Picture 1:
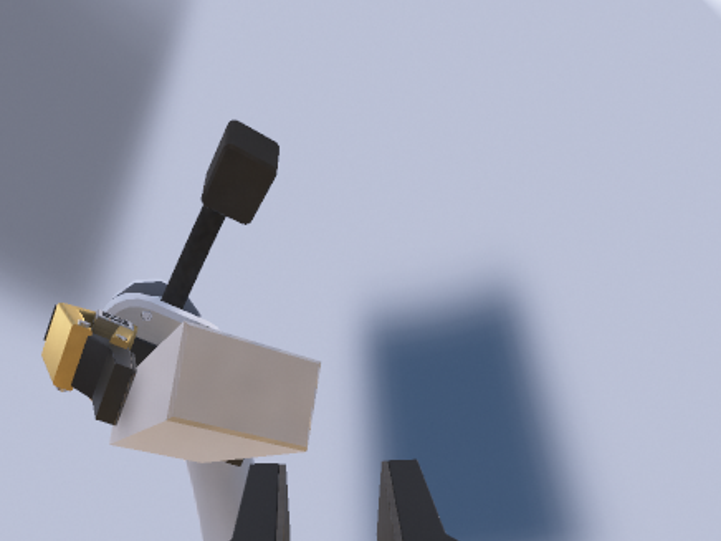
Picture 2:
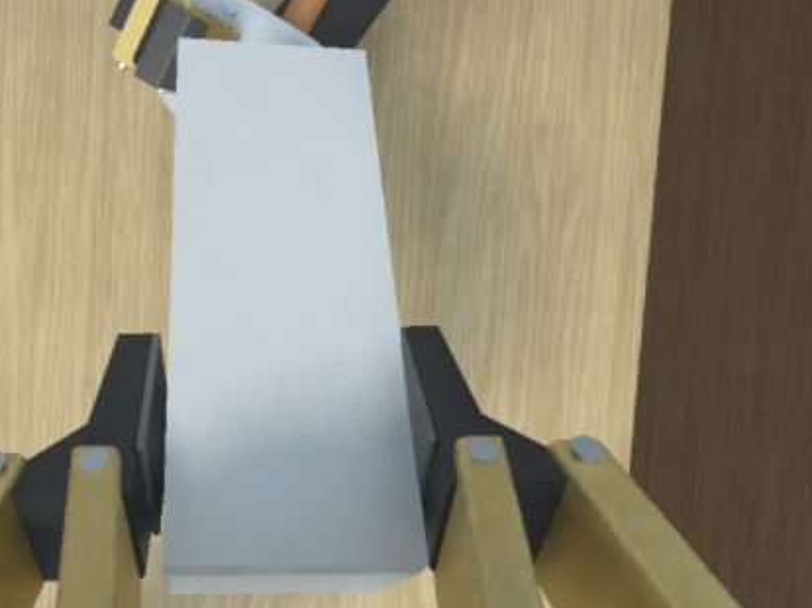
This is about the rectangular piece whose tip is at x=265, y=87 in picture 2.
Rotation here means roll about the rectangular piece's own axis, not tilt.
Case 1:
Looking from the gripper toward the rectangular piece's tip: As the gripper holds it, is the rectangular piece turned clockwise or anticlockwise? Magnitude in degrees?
Clockwise, 6.6°
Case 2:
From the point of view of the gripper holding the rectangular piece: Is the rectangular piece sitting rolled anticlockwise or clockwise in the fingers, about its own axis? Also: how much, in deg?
Clockwise, 6.6°
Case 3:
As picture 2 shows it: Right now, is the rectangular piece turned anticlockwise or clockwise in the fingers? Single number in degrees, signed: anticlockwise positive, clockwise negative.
-6.6
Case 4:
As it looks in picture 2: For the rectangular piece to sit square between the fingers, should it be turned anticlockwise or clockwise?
Anticlockwise
